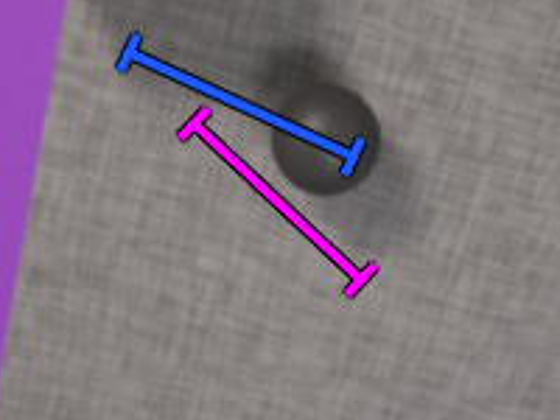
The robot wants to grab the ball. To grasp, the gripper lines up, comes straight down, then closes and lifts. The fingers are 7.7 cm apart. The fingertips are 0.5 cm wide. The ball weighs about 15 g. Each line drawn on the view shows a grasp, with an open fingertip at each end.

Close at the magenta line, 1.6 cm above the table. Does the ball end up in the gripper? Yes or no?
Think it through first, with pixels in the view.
Open fingertips: (194, 123) and (361, 279)
Way in: clear.
Between the pads: nothing. They close 0.6 cm to the side of it.
Answer: No
